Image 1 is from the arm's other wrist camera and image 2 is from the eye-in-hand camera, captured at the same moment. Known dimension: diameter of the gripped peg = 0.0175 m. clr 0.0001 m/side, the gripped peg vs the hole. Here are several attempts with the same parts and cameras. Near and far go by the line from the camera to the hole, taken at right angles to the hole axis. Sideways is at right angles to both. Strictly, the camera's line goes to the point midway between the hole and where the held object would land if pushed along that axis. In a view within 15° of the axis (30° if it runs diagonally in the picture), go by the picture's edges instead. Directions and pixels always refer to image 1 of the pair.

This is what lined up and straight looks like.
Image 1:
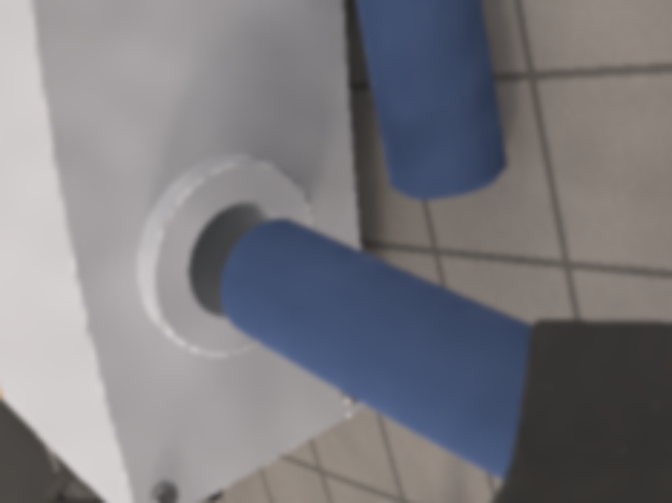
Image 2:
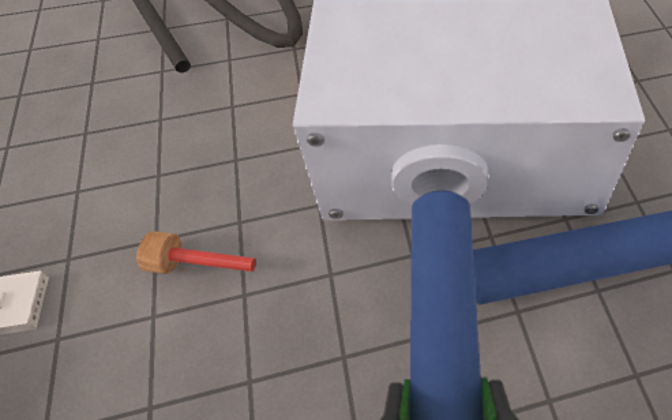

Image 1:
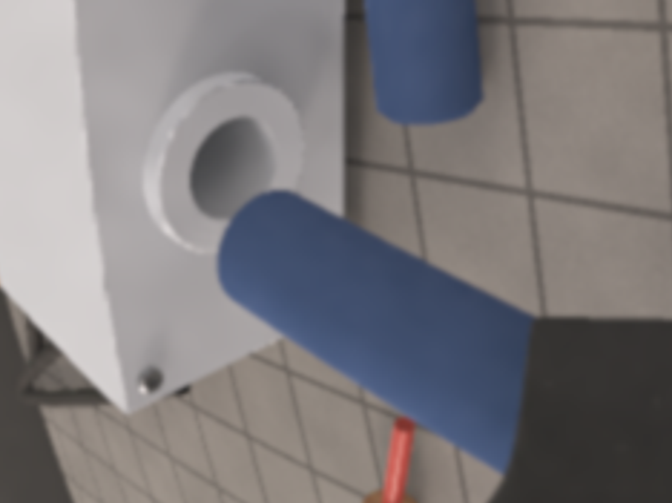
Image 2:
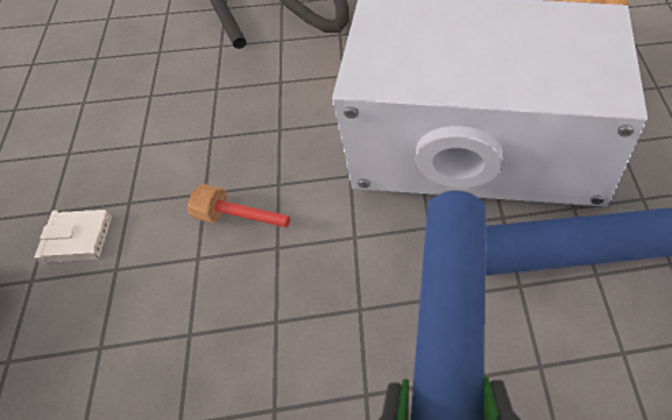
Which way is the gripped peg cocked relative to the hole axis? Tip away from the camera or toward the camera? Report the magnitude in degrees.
1.0° away
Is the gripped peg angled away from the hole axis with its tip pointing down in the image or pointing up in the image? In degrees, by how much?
1.2° down
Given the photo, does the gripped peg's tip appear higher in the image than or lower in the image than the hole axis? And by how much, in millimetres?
7.6 mm lower
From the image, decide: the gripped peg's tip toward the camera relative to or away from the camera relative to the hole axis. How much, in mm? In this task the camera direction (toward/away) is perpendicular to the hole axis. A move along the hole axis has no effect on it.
9.0 mm toward
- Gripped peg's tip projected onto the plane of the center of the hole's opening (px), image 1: (174, 187)

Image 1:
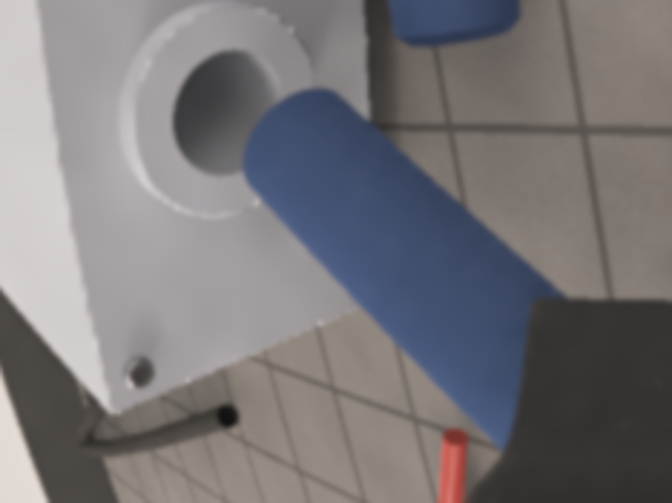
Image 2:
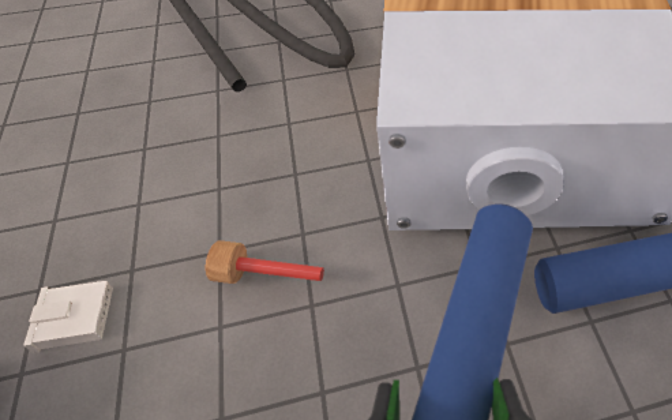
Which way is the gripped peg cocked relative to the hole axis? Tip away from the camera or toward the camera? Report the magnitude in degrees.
9.8° toward
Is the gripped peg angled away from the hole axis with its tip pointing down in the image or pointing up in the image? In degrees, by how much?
15.1° up
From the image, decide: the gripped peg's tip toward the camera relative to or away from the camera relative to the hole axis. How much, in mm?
6.6 mm away
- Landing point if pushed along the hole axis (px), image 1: (266, 126)

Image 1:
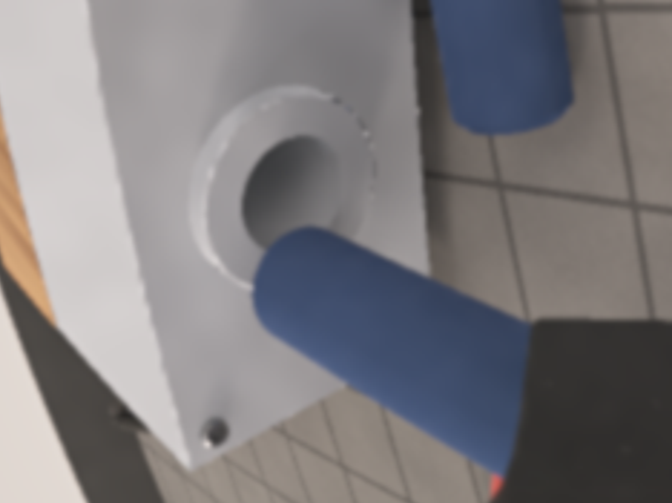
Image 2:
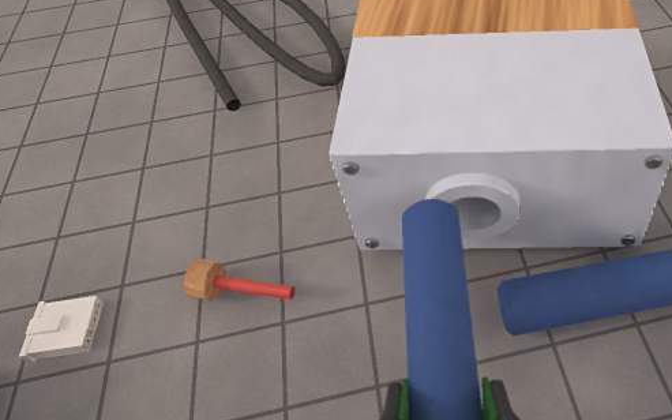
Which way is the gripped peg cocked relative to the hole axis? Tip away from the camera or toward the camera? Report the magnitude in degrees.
5.1° away
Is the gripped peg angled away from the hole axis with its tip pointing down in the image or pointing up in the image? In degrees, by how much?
3.2° down
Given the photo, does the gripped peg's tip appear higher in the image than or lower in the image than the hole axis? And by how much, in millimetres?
10.2 mm lower
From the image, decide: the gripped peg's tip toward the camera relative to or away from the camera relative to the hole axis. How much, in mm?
8.4 mm away
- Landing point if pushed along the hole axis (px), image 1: (293, 278)
